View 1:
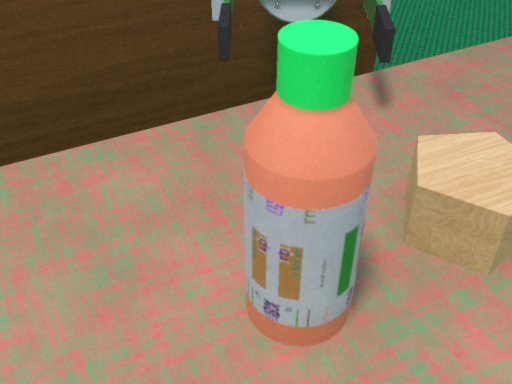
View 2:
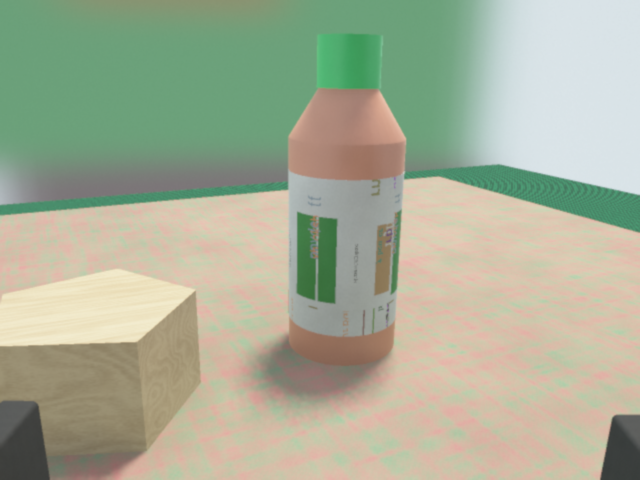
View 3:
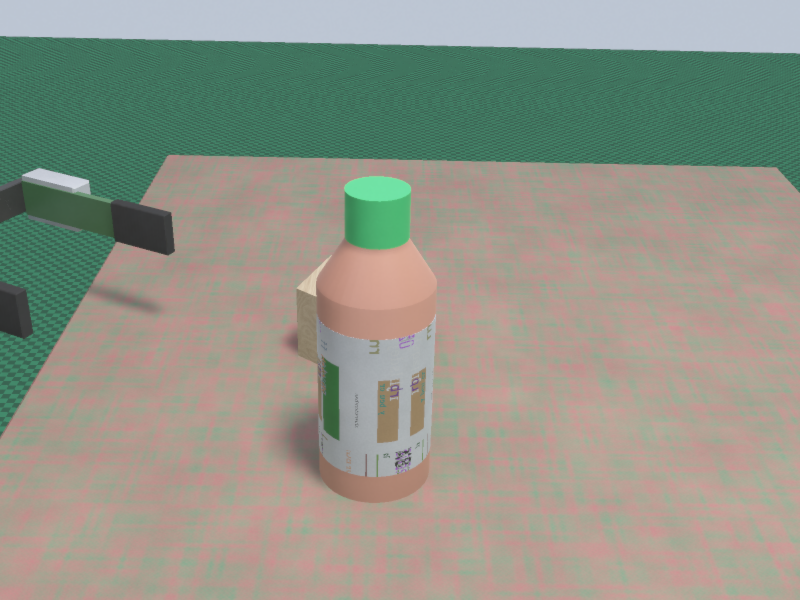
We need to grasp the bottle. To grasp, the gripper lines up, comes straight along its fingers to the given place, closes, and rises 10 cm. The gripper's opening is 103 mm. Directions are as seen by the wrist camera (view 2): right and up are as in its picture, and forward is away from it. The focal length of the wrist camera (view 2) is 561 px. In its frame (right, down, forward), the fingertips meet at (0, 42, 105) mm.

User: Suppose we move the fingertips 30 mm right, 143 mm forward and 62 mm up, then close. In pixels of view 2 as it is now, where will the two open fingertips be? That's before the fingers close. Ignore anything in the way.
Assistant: (273, 191) and (507, 195)

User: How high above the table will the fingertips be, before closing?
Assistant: 79 mm

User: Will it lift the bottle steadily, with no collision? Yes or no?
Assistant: No

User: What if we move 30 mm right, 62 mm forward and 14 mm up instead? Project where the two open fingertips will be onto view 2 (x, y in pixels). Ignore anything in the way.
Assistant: (249, 330) and (596, 337)
